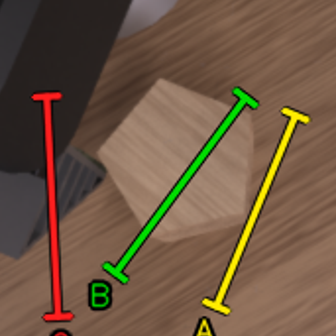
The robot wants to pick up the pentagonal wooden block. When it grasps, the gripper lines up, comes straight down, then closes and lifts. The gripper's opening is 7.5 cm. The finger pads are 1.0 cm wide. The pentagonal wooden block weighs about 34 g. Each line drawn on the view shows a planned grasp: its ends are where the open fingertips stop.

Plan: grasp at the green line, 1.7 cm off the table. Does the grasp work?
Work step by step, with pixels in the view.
Open fingertips: (115, 272) and (245, 97)
Way in: clear.
The fingers overlap it by 1.6 cm from their tips.
Width at the pads: 4.8 cm
Once gripped, the pads press on it about 5° from head-on.
Weight: about 34 g
Center of mass: (187, 168), 0.2 cm horizontally from the middle of where it's gripped
The pads can hold that.
Answer: Yes.
